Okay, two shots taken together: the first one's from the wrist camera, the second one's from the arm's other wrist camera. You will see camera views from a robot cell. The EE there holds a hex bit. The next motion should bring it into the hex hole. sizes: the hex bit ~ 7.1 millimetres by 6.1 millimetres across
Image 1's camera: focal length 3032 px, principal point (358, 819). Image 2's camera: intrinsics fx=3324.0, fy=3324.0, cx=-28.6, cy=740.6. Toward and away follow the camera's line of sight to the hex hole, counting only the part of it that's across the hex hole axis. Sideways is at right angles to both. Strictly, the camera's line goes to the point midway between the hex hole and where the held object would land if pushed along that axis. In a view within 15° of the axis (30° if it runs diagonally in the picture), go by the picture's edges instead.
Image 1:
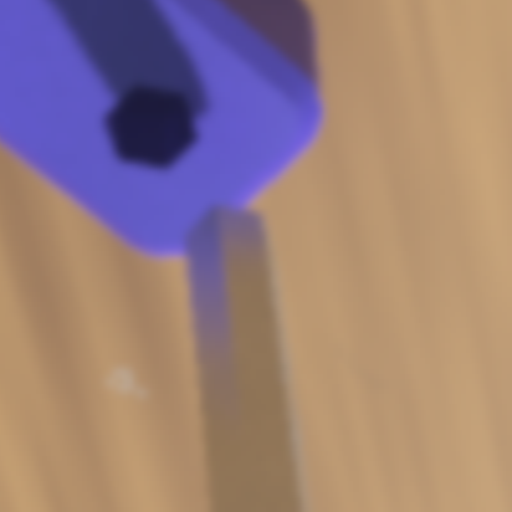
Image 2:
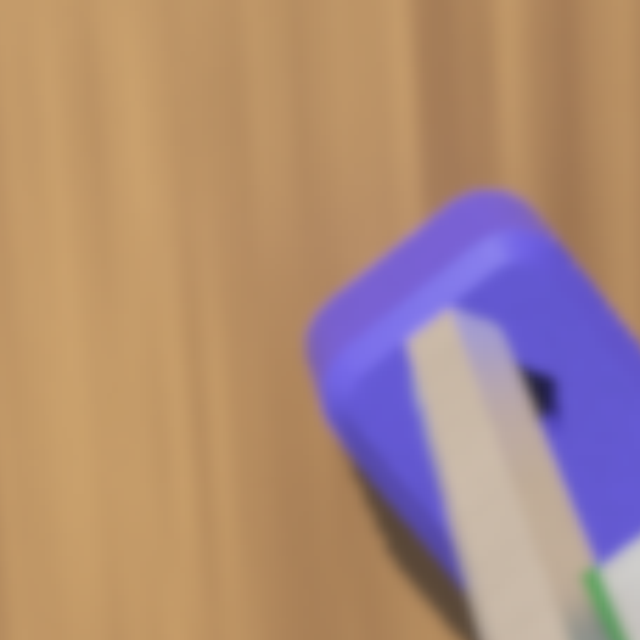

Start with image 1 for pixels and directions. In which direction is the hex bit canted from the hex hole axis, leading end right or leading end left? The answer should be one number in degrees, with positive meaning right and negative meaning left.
-3

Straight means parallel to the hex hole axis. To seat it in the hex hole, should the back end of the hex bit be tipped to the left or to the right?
left

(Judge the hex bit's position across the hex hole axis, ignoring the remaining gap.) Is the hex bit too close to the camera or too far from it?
Too far

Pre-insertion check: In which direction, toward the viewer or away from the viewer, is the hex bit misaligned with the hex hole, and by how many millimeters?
Away from the viewer, 5.1 mm

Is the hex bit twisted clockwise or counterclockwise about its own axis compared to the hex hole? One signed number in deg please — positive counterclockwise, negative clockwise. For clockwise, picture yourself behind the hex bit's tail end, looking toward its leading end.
-1

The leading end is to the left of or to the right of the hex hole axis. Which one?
right
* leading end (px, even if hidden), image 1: (229, 240)
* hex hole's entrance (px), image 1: (150, 127)
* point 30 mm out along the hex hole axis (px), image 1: (146, 341)
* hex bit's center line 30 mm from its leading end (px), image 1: (256, 473)
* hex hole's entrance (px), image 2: (511, 412)
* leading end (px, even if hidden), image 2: (455, 357)
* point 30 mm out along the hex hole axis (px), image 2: (583, 547)
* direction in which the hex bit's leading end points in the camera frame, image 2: [0.06, -0.34, 0.94]
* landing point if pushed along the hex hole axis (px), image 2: (441, 328)
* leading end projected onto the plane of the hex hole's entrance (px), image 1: (228, 189)

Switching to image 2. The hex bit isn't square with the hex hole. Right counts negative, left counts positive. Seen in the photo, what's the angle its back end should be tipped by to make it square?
-2°

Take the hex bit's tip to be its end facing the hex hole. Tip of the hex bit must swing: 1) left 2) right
1
